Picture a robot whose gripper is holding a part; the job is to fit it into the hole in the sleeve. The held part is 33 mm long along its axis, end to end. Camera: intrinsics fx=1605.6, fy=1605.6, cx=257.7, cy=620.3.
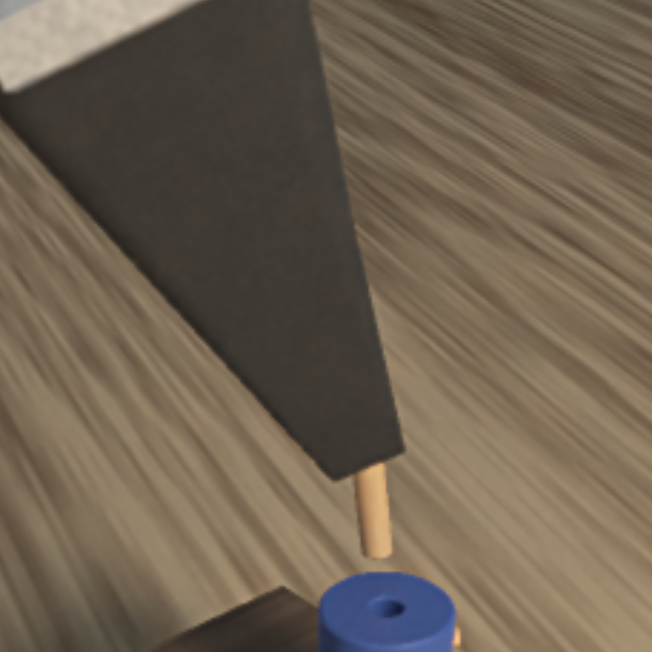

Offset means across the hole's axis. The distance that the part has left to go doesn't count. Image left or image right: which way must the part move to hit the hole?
Image right
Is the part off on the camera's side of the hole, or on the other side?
the other side
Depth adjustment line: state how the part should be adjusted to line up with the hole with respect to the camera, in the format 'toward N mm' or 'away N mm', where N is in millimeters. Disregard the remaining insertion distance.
toward 9.1 mm
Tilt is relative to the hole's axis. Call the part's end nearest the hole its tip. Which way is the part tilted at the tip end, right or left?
Right
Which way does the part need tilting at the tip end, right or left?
Left
